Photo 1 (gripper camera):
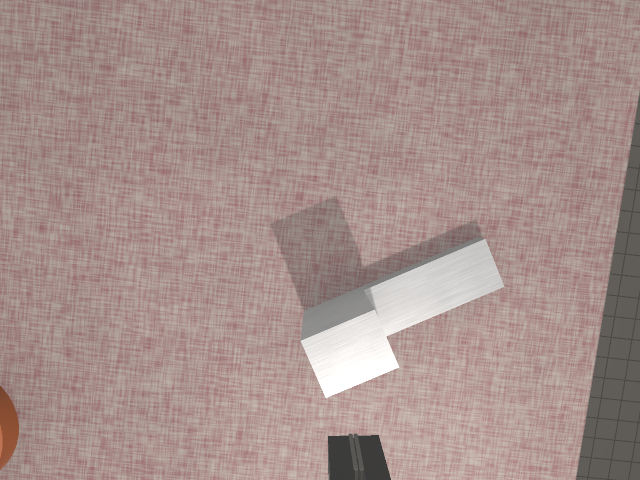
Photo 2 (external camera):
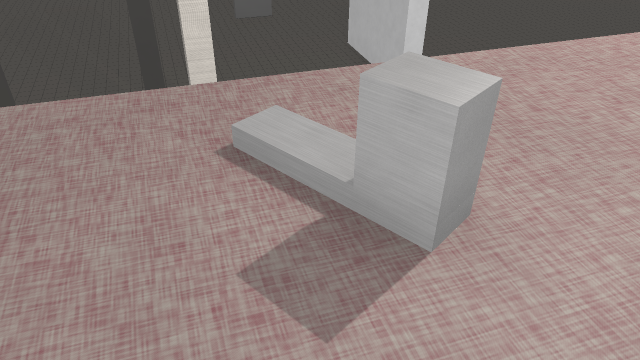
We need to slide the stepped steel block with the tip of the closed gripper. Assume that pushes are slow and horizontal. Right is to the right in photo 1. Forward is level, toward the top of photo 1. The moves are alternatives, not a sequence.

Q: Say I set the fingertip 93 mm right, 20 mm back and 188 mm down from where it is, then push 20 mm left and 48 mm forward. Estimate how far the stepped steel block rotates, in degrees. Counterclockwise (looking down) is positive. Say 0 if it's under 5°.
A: 28

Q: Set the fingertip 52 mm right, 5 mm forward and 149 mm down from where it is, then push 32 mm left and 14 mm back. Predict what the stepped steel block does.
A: It slides along with almost no turn.

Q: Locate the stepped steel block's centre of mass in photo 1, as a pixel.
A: (372, 320)

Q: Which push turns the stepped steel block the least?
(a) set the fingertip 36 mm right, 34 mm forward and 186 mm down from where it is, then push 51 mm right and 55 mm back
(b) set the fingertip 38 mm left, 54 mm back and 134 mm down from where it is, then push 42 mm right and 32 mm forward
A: (b)

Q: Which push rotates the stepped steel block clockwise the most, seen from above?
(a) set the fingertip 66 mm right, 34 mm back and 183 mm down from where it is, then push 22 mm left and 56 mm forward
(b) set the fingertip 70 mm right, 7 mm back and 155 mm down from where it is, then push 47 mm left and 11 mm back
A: (b)

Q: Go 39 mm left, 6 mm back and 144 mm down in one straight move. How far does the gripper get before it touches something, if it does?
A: All the way

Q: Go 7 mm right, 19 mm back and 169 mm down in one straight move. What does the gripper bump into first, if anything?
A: The stepped steel block

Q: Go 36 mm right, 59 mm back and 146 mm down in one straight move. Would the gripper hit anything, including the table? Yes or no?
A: No

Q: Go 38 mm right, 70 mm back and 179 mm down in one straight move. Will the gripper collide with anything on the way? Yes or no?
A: No
